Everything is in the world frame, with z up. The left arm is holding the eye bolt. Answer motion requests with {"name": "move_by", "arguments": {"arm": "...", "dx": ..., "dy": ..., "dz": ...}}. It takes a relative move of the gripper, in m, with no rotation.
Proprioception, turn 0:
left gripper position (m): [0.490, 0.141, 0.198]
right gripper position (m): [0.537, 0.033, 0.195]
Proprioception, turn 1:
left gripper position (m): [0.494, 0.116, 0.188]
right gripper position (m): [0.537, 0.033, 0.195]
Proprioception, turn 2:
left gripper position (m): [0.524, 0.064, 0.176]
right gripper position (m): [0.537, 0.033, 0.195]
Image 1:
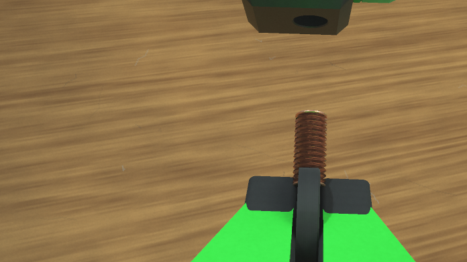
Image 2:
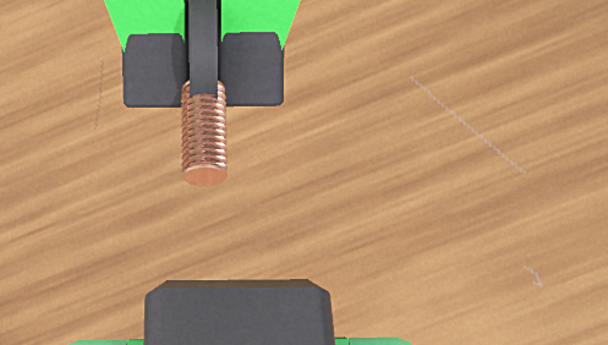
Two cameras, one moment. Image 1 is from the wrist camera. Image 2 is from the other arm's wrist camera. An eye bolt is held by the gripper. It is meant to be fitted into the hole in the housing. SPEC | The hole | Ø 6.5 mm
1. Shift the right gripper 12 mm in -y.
{"name": "move_by", "arguments": {"arm": "right", "dx": 0.000, "dy": -0.012, "dz": 0.000}}
